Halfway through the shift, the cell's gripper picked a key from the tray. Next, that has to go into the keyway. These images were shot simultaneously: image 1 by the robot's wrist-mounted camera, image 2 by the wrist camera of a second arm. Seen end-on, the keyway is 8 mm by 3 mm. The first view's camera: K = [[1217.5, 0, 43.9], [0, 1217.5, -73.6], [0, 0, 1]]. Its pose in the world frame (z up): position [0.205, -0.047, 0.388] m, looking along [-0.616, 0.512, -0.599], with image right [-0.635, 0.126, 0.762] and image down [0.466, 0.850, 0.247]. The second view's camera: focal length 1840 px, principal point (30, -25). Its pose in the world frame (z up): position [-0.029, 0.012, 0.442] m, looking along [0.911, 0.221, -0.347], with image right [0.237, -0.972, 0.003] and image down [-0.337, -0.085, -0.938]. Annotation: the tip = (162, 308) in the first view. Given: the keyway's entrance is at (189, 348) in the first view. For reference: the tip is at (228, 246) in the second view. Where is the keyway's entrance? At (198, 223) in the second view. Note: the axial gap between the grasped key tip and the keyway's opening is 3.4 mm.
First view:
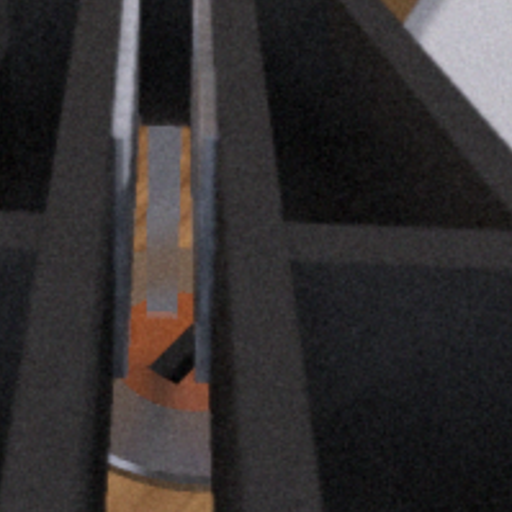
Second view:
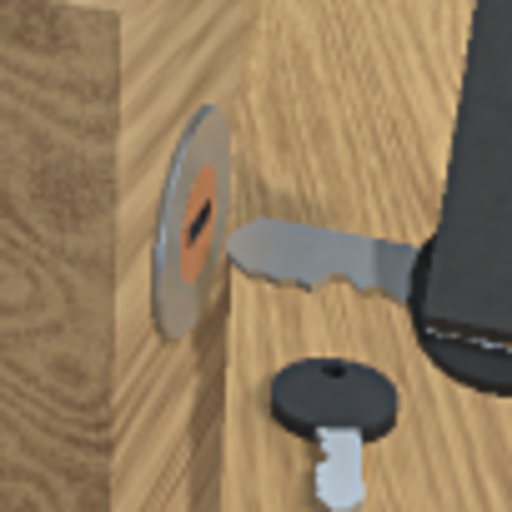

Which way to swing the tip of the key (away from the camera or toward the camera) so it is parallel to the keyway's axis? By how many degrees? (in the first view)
0°

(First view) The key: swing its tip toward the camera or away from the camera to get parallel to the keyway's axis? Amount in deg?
0°

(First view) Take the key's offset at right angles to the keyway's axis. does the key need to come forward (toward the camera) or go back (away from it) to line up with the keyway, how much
forward, 0.8 mm

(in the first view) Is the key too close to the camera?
No.

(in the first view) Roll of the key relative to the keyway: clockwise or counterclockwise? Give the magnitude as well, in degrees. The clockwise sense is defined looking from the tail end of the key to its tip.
35° counterclockwise

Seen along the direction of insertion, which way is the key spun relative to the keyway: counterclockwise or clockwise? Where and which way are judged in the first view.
It's spun counterclockwise.

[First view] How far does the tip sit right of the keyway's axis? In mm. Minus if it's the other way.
-2.4

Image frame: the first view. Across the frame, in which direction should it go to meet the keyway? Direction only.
right
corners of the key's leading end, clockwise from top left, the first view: (147, 298), (176, 299), (176, 318), (146, 317)
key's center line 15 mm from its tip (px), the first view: (164, 157)
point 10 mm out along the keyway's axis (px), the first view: (192, 252)
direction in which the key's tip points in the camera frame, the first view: [0.03, 0.91, 0.41]
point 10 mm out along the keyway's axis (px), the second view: (287, 240)
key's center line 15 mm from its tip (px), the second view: (363, 272)
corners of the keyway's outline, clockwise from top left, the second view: (210, 196), (209, 220), (187, 252), (188, 227)
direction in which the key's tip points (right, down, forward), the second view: [-0.92, -0.13, 0.36]
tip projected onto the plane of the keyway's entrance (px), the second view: (199, 240)
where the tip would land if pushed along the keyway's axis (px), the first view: (161, 339)

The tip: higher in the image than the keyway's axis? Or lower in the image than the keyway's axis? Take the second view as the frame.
lower

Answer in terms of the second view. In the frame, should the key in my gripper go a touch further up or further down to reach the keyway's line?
up
